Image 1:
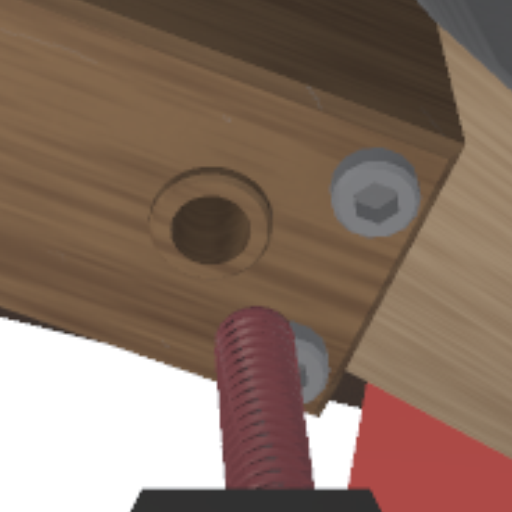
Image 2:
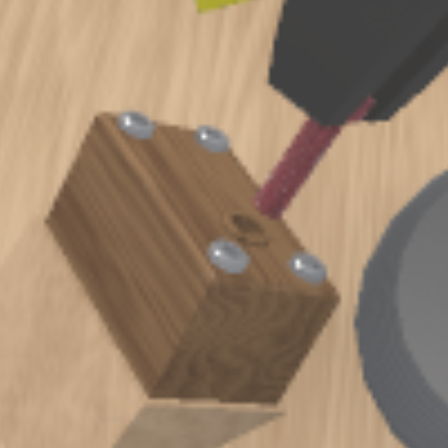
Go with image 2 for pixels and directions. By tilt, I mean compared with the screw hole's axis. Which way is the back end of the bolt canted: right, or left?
It's canted right.
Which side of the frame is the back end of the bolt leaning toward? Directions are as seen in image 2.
Right
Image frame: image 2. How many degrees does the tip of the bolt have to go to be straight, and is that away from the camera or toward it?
3°, toward the camera
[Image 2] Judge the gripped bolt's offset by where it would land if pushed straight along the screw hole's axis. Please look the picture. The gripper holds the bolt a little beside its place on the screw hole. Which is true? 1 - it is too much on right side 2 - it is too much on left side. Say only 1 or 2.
1
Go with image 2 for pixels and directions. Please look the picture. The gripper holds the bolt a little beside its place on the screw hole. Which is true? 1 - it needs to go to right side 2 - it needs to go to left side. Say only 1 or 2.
2
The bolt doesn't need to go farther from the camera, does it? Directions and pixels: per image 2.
Yes, it does.
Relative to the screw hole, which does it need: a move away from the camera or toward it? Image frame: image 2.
away
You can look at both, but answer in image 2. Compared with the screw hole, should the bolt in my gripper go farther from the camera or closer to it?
It should go farther from the camera.
